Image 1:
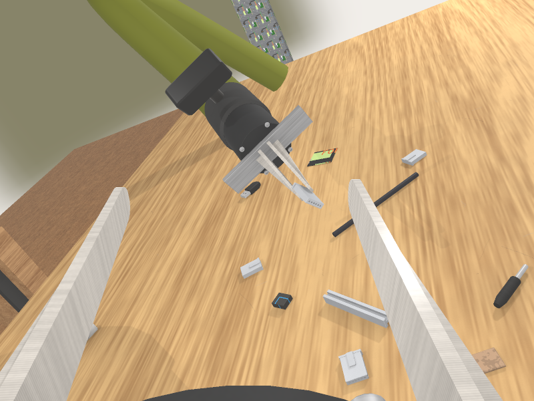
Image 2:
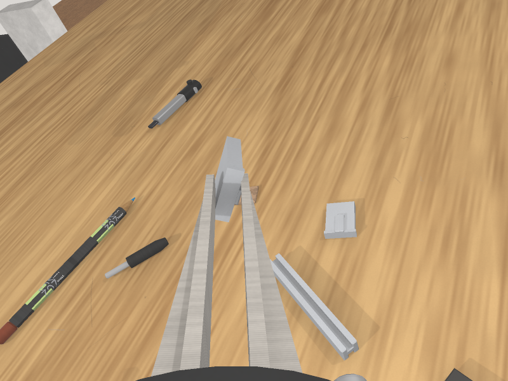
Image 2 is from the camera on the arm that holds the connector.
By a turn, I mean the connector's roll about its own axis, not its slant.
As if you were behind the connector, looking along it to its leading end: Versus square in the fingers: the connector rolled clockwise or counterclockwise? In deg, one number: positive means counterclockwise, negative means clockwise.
-16.7
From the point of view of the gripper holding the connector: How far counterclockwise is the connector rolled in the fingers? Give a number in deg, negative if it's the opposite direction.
-16.7
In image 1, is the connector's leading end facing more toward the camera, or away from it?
toward
